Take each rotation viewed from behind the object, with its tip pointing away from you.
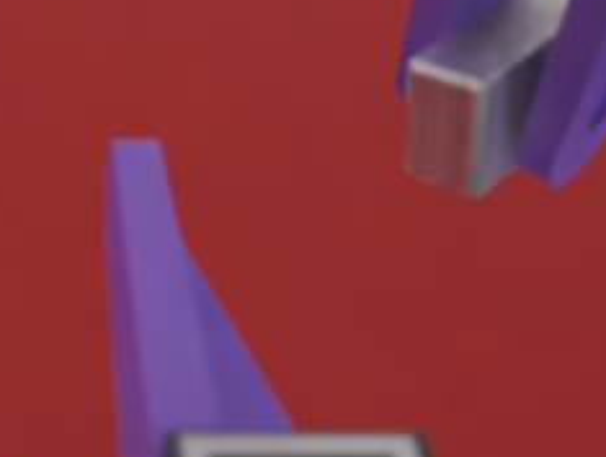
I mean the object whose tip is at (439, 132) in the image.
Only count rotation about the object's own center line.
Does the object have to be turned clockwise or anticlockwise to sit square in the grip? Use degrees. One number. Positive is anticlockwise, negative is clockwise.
14
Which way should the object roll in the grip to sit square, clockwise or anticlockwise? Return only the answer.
Anticlockwise
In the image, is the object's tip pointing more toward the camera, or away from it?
Toward
